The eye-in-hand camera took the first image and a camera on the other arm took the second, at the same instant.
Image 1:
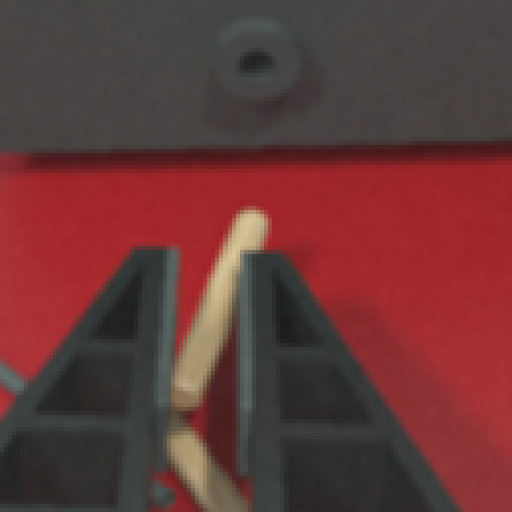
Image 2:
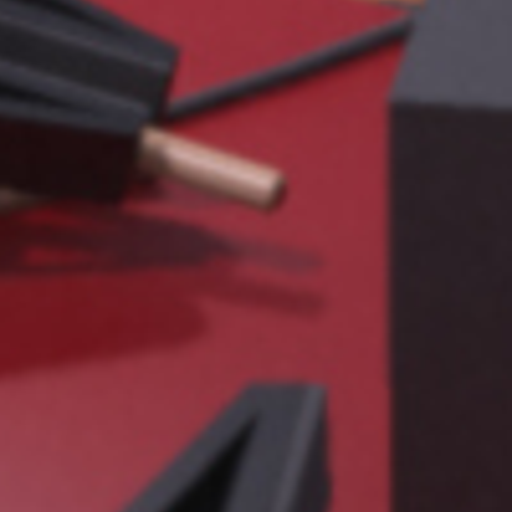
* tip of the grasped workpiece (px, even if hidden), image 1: [253, 222]
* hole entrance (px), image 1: [257, 66]
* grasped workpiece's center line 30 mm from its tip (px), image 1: [199, 353]
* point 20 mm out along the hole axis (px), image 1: [259, 153]
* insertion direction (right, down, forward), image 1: [0.02, -0.67, 0.75]
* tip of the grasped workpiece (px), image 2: [280, 195]
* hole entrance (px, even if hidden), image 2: [441, 94]
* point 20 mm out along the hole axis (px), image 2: [259, 81]
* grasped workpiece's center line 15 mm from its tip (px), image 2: [162, 156]
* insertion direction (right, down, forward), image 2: [1.00, 0.08, -0.04]
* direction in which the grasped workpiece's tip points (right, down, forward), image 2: [0.93, 0.31, -0.18]
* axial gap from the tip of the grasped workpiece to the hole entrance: 18.2 mm
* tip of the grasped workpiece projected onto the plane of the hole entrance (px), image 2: [441, 207]
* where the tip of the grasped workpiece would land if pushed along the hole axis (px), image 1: [251, 142]
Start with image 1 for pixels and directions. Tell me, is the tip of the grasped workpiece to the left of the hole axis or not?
yes
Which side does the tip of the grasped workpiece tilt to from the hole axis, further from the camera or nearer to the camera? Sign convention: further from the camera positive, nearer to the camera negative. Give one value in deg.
8
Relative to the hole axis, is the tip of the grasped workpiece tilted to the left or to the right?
right
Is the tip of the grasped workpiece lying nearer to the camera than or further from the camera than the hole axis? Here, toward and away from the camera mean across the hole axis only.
further
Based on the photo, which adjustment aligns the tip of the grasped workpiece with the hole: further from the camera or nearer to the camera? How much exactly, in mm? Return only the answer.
nearer, 14.6 mm
